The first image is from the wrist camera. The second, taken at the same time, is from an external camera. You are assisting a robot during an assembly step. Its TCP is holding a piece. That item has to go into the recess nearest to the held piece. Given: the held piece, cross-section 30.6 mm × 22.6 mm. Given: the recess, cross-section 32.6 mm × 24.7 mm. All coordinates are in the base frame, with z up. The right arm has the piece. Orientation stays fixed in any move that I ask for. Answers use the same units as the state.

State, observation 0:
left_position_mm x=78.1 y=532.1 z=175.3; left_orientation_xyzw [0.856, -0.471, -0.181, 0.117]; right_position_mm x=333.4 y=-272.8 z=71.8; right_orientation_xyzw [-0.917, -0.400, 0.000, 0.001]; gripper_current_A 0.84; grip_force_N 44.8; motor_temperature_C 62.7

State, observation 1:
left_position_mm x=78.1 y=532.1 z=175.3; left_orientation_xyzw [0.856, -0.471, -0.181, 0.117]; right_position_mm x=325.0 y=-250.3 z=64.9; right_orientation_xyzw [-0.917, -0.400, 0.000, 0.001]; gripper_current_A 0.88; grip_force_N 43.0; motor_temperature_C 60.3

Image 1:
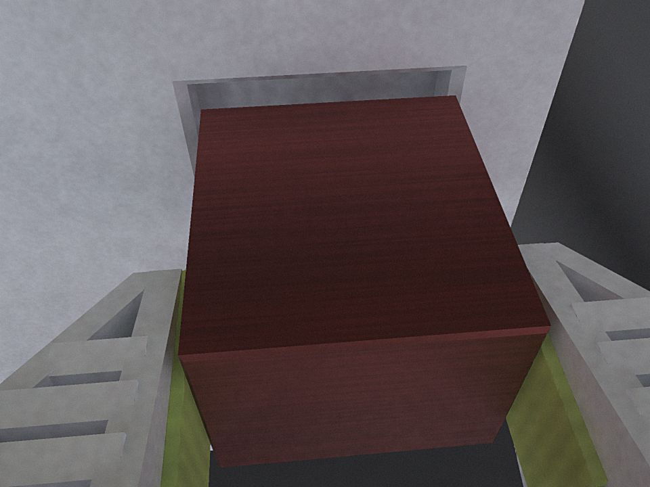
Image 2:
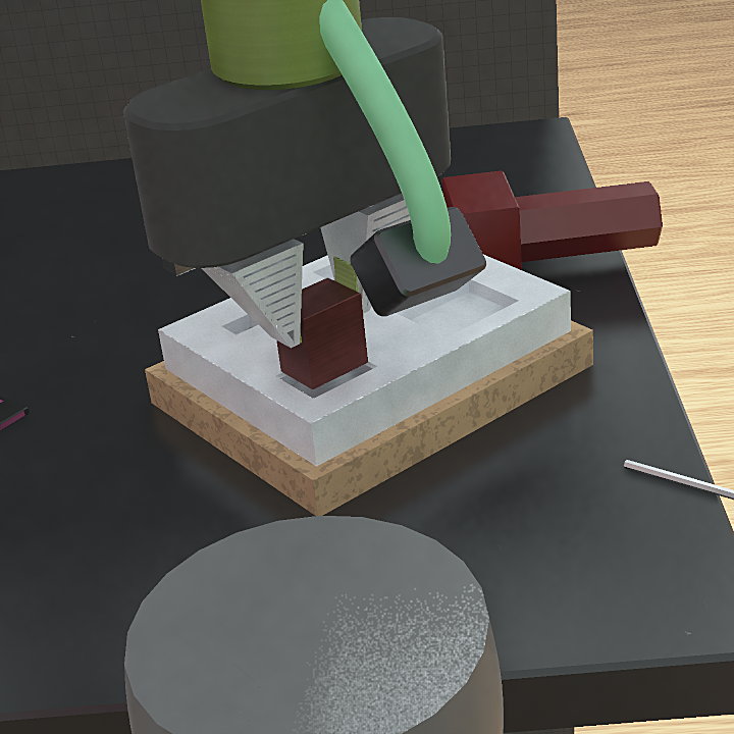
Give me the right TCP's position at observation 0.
x=333.4 y=-272.8 z=71.8
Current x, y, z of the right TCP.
x=325.0 y=-250.3 z=64.9
